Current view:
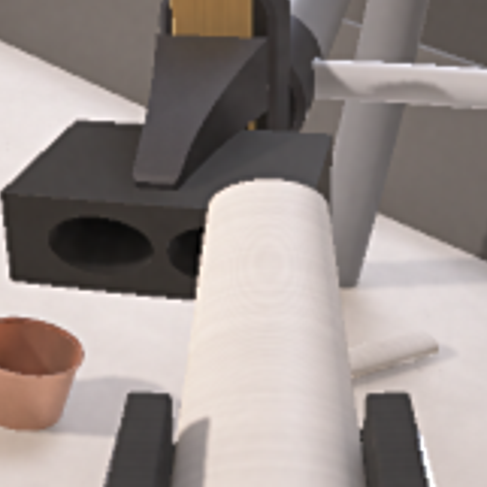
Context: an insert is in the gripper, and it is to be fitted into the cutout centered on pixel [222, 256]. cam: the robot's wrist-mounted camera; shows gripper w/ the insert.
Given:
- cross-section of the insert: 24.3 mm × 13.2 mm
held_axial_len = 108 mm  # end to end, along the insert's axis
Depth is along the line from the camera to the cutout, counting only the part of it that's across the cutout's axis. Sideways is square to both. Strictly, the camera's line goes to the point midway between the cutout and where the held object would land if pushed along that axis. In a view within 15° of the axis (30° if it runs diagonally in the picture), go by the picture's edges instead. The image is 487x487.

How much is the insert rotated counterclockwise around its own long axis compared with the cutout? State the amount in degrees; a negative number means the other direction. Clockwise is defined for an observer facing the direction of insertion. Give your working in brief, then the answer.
Across its tip, its midline runs from [209, 210] to [327, 210]
Matched to the cutout, that would run from [209, 210] to [327, 210]
So it's rolled about 0°
=> 0
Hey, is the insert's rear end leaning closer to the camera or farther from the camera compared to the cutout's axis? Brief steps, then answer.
Tip at [268, 210]
50 mm back along its center line: [268, 338]
If it were straight, that would be at [215, 340]
The difference has a component of 20.1 px closer to the camera
At about 5.29 px/mm, that's 20.1 / 5.29 = 3.8 mm
Its rear end leans asin(3.8 / 50) = 4° that way, so its tip points farther from the camera
=> closer
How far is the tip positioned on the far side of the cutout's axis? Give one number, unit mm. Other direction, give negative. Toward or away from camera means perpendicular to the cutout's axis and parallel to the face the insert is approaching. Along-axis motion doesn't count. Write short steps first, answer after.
Tip at [268, 210], cutout at [222, 256]
Gap along the axis ≈ 14.8 mm
Pushed straight in, it lands at [279, 182]
Its miss has a component of 91.5 px closer to the camera
Scale that way ≈ 4.03 px/mm
Offset = 91.5 / 4.03 = 22.7 mm
=> -22.7
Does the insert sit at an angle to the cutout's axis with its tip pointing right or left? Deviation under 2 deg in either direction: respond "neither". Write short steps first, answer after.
Tip at [268, 210]
50 mm back along its center line: [268, 338]
If it were straight, that would be at [215, 340]
The difference has a component of 47.6 px right
At about 6.41 px/mm, that's 47.6 / 6.41 = 7.4 mm
Its rear end leans asin(7.4 / 50) = 9° that way, so its tip points left
=> left
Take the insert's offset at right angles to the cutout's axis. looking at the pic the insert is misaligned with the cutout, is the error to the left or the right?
to the right
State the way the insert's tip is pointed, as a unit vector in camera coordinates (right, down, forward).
[0.00, -0.30, 0.96]
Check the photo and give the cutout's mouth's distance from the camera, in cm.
22.1 cm
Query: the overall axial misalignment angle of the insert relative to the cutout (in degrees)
10 deg
